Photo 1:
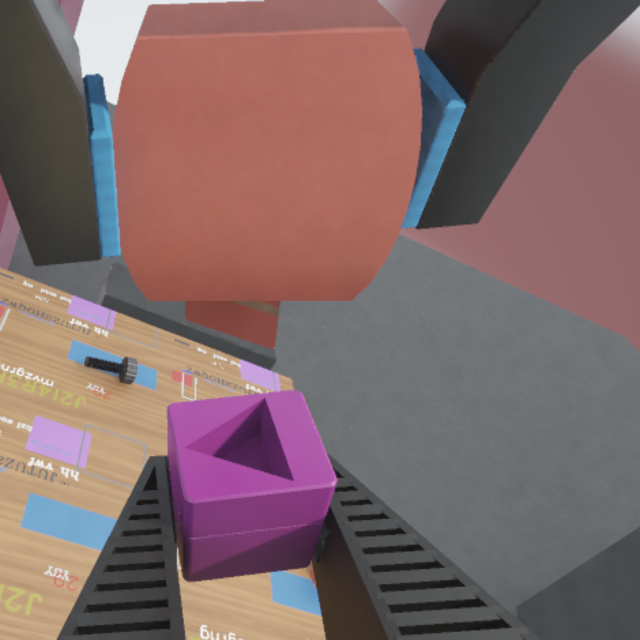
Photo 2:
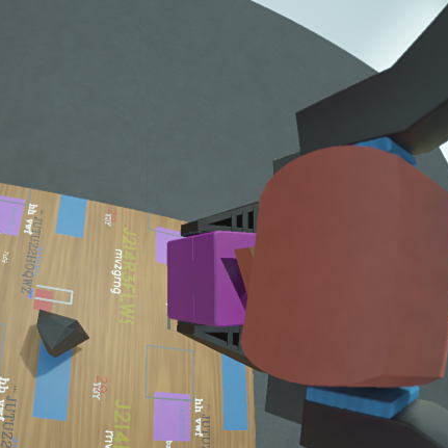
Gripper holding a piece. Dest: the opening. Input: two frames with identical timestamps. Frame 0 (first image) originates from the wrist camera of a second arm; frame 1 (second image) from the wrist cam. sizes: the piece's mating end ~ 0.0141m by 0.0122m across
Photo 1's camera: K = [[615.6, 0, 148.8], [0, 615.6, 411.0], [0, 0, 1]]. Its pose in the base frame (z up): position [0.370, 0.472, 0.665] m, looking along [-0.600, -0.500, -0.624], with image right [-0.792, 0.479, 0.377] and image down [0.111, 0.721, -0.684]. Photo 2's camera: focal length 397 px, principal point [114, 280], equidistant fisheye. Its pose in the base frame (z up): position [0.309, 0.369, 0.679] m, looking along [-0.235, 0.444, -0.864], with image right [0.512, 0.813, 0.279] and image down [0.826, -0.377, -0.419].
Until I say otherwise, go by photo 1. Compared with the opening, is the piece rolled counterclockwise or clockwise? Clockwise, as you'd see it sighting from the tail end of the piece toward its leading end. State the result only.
clockwise
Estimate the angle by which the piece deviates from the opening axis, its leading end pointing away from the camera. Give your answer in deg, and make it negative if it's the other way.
-4
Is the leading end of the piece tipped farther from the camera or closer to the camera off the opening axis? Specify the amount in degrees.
closer, 4 degrees
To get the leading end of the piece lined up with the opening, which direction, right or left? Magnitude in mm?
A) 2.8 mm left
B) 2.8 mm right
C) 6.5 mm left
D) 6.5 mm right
B
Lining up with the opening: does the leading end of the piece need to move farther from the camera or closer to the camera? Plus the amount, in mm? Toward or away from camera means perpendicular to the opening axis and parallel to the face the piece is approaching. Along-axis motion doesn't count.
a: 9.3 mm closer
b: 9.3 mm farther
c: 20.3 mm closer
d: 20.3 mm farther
a
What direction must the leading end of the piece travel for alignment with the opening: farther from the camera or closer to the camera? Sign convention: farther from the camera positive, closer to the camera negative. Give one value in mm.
-9.3
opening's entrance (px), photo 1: [247, 440]
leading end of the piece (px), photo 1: [241, 320]
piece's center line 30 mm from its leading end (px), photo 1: [258, 95]
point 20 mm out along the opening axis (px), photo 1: [260, 339]
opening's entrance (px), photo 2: [248, 278]
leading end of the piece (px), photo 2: [259, 277]
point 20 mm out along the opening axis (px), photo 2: [309, 277]
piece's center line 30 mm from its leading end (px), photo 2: [384, 275]
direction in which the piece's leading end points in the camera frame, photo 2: [-0.27, 0.00, 0.96]
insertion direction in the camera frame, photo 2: [-0.34, 0.01, 0.94]
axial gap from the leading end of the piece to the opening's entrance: 15.2 mm
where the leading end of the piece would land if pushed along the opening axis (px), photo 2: [215, 278]
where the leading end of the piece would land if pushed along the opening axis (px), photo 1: [234, 394]
